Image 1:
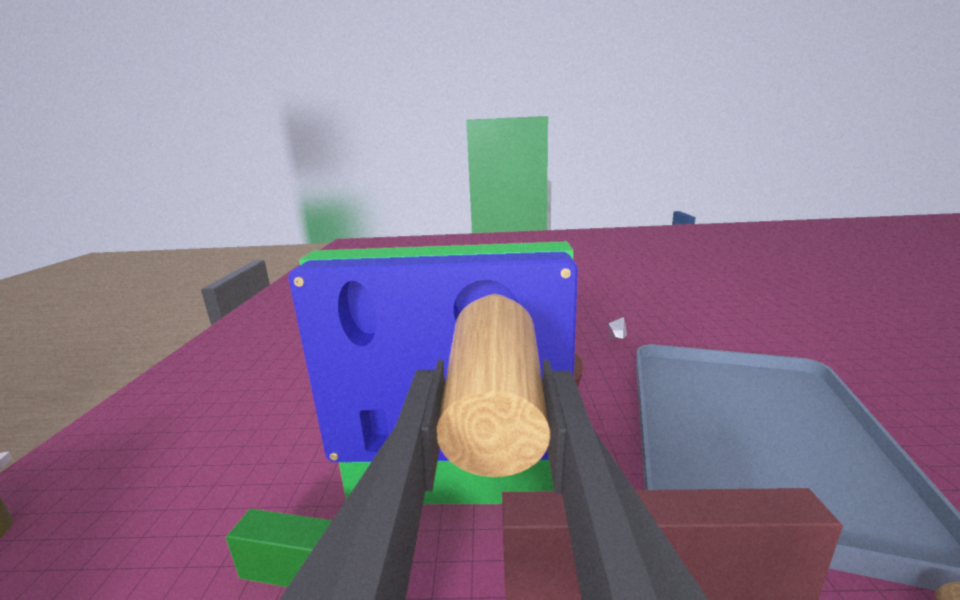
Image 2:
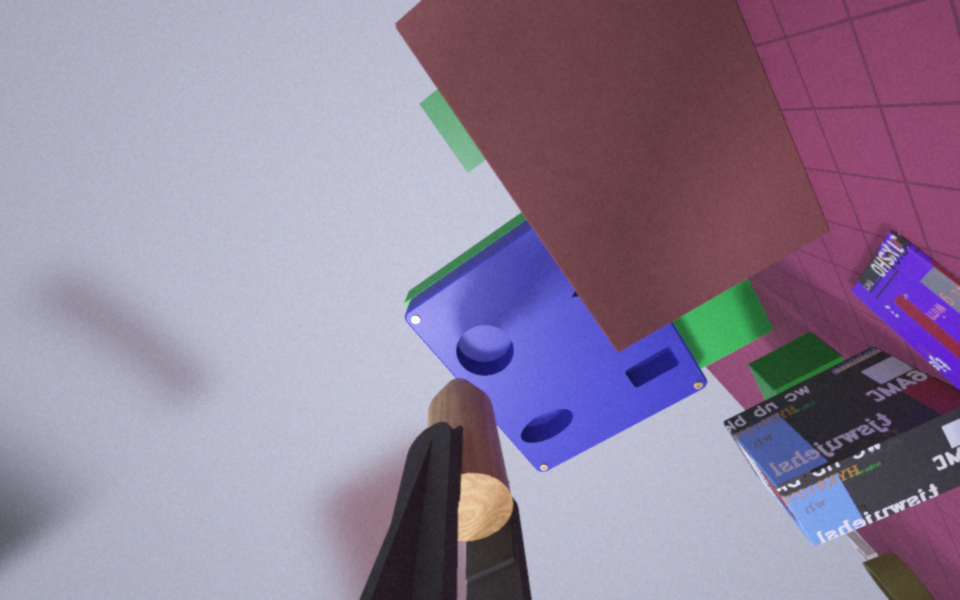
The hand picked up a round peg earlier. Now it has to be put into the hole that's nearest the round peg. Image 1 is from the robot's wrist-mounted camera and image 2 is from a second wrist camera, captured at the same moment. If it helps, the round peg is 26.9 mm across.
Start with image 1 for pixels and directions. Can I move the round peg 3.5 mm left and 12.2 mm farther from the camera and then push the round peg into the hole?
No. Swing the round peg's rear end 6° closer to the camera, pivoting on its leading end. Then make that move, and slide it straight in.
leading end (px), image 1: (494, 309)
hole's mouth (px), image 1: (486, 310)
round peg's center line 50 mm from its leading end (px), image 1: (493, 396)
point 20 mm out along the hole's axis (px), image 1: (485, 330)
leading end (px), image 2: (458, 390)
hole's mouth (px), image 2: (484, 351)
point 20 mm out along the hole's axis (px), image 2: (485, 373)
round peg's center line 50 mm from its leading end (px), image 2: (466, 473)
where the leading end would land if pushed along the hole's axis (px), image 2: (460, 357)
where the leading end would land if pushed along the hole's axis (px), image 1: (494, 285)
